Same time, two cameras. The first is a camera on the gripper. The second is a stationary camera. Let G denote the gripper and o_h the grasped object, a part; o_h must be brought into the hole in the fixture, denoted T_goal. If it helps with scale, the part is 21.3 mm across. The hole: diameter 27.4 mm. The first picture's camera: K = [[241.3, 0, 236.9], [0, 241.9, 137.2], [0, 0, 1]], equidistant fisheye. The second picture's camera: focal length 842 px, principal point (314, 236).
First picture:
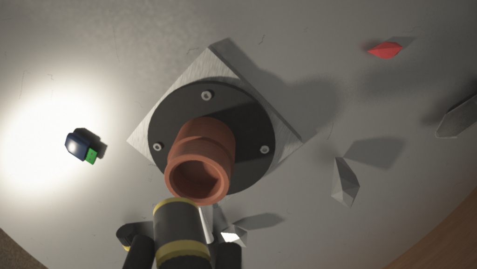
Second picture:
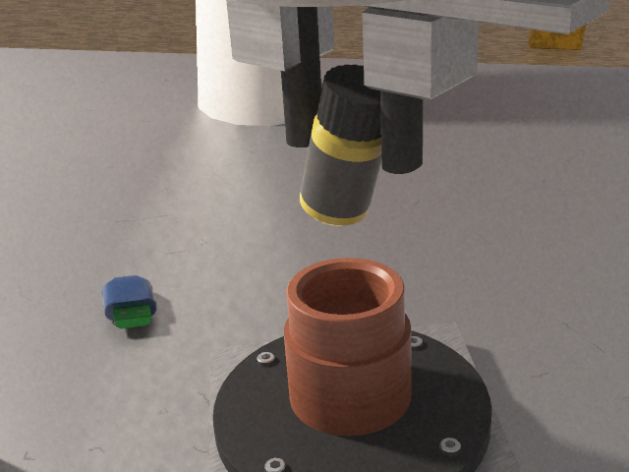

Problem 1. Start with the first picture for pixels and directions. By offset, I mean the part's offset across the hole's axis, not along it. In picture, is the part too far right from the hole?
No

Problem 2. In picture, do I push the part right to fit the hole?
Yes

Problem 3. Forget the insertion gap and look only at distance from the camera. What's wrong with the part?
Too close to the camera.

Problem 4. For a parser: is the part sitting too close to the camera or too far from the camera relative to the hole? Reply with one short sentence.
It is too close to the camera.

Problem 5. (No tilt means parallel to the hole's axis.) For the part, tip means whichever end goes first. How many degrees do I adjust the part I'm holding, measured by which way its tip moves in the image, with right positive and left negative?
17°

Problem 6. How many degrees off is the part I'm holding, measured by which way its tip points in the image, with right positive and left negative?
-17°
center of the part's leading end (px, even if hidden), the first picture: (175, 210)
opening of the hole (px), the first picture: (196, 182)
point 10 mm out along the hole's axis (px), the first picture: (193, 194)
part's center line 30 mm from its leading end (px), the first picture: (184, 265)
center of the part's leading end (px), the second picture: (333, 207)
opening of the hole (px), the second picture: (345, 286)
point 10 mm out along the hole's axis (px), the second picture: (343, 259)
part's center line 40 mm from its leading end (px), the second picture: (358, 94)
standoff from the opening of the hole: 25 mm
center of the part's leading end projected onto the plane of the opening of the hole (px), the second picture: (336, 277)
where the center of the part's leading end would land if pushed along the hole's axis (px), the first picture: (185, 177)

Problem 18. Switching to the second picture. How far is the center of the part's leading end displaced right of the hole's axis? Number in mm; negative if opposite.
-2

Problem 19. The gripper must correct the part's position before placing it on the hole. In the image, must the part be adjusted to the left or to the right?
To the right

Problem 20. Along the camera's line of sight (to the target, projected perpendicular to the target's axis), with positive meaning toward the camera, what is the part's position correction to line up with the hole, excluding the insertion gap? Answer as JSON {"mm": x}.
{"mm": 6}

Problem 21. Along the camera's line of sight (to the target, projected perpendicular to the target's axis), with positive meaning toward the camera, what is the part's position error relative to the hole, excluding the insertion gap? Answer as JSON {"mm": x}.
{"mm": -6}
